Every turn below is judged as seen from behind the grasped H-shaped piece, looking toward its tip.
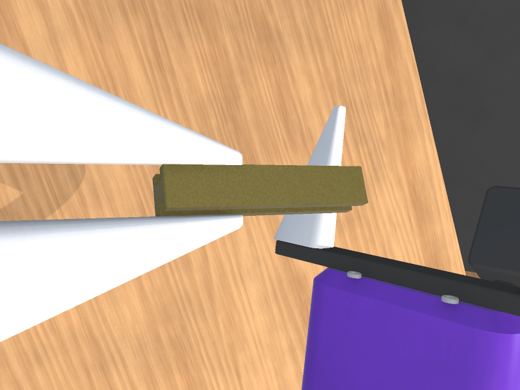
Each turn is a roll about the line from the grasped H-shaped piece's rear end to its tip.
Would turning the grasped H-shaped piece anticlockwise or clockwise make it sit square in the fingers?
Clockwise
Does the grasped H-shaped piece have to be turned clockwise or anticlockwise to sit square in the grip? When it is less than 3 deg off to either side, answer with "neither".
Clockwise
